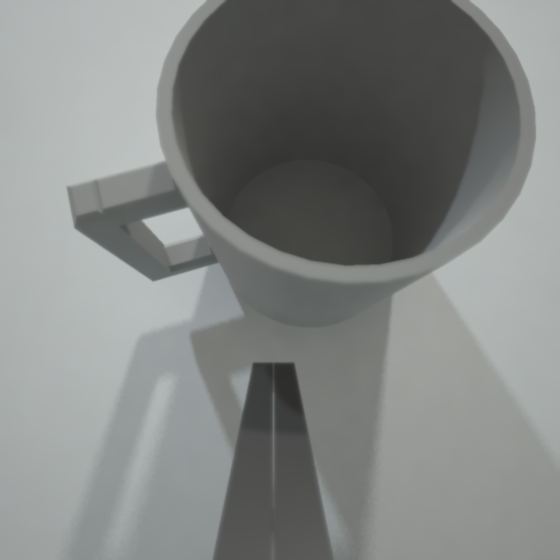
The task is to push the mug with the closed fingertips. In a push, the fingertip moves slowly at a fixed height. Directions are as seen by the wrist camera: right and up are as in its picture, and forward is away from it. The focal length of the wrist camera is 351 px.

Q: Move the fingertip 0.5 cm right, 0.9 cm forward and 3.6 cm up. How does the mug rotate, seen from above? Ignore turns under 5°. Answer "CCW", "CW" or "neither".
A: neither

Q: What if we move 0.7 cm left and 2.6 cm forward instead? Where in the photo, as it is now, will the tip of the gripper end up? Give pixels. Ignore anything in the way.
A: (257, 353)

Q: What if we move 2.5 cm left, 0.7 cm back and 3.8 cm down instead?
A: (185, 509)
